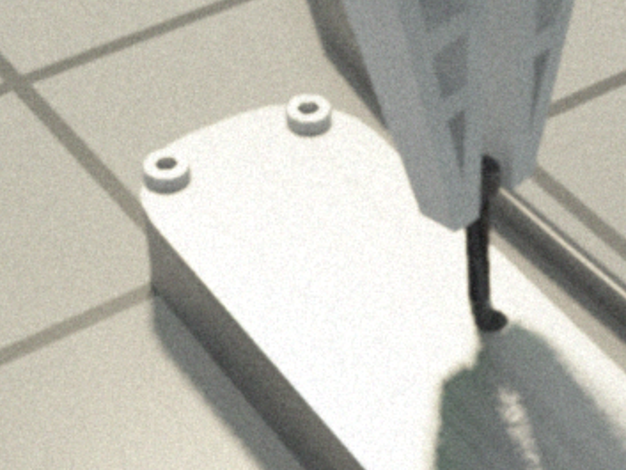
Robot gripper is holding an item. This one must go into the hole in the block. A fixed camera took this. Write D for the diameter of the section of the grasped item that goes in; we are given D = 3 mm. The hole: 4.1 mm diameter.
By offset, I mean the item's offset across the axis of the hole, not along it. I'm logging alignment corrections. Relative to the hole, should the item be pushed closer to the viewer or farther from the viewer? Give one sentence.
It should be pushed closer to the viewer.
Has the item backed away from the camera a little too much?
Yes
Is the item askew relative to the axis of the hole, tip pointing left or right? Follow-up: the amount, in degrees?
right, 3°
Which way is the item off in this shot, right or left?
It's off to the left.
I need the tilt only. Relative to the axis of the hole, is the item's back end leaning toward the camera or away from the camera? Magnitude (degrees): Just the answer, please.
away, 5°
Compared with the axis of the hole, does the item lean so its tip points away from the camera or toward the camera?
toward
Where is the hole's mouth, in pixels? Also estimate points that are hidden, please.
(490, 320)
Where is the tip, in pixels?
(479, 296)
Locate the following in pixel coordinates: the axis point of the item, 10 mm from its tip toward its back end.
(476, 226)
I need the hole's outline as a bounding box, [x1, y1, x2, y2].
[472, 307, 508, 332]
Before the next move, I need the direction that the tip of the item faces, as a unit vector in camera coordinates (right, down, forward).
[0.01, 0.81, 0.59]
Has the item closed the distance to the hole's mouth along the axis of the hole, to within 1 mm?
yes
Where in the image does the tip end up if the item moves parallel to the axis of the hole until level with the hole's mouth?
(479, 297)
